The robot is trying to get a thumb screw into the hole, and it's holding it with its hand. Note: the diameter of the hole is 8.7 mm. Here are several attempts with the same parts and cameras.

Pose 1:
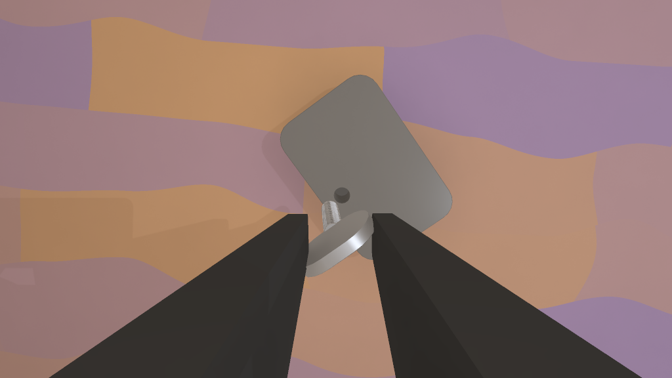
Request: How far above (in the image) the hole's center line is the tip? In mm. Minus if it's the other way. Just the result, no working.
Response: -1
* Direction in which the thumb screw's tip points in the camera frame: [-0.06, -0.24, 0.97]

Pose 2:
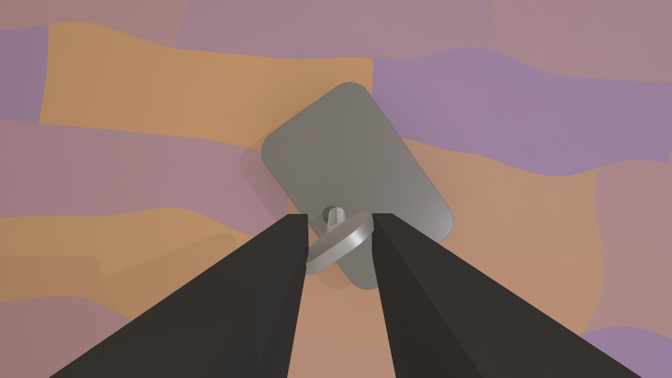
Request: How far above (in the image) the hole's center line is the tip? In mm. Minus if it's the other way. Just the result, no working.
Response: 0
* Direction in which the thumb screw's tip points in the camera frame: [0.01, -0.17, 0.99]
